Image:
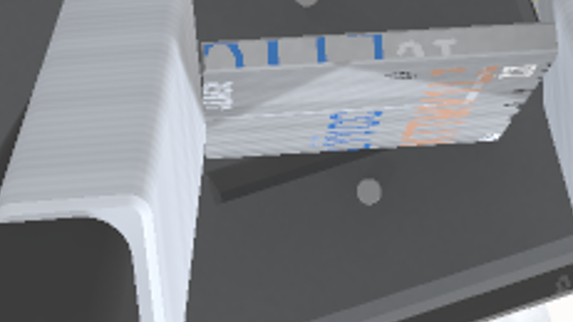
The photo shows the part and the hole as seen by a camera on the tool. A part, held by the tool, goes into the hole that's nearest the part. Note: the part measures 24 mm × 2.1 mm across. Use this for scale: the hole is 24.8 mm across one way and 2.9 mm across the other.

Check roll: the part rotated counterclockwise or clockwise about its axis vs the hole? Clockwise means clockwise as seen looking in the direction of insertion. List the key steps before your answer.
Across its leading end, its midline runs from (205, 146) to (495, 128)
Matched to the hole, that would run from (211, 180) to (488, 95)
So it's rolled about 13° clockwise
Answer: clockwise
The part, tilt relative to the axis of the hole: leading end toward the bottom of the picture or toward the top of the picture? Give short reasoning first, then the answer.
Leading end at (351, 137)
30 mm back along its center line: (379, 53)
If it were straight, that would be at (340, 66)
The difference has a component of 12.8 px toward the top of the picture
At about 14.59 px/mm, that's 12.8 / 14.59 = 0.9 mm
Its tail end leans asin(0.9 / 30) = 2° that way, so its leading end points toward the bottom of the picture
Answer: down
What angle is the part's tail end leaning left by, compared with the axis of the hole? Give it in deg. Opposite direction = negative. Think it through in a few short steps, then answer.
Leading end at (351, 137)
30 mm back along its center line: (379, 53)
If it were straight, that would be at (340, 66)
The difference has a component of 38.9 px right
At about 14.8 px/mm, that's 38.9 / 14.8 = 2.6 mm
Its tail end leans asin(2.6 / 30) = 5° that way, so its leading end points left
Answer: -5
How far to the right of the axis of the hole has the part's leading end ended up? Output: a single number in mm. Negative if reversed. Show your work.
Leading end at (351, 137), hole at (353, 142)
Gap along the axis ≈ 1.2 mm
Pushed straight in, it lands at (352, 139)
Its miss has a component of 1.3 px left
Scale that way ≈ 12.05 px/mm
Offset = 1.3 / 12.05 = 0.1 mm
Answer: -0.1
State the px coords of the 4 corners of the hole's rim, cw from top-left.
(205, 172), (489, 81), (500, 113), (215, 205)
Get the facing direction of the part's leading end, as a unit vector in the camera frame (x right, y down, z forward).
[-0.06, 0.34, 0.94]
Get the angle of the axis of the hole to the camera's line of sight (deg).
9°
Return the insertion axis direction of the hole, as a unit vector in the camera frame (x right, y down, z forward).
[0.02, 0.31, 0.95]
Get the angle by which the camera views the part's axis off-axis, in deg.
11°
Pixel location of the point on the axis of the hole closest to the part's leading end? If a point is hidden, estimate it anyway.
(353, 140)
